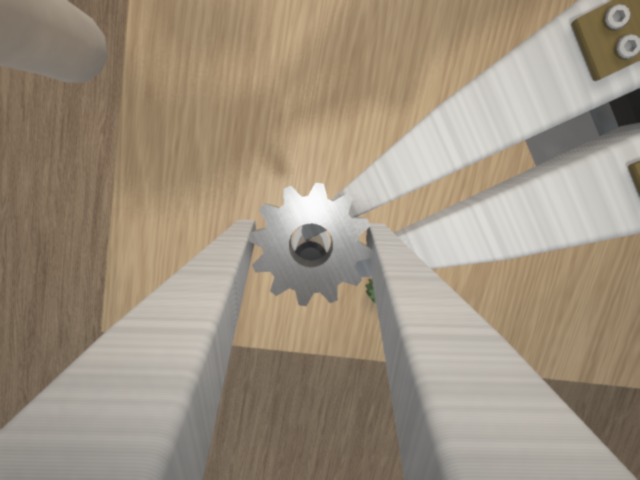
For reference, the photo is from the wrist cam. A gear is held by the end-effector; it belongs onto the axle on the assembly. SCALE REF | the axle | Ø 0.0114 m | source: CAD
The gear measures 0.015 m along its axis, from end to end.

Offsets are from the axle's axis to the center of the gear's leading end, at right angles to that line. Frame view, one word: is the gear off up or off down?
up
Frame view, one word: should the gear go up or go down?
down
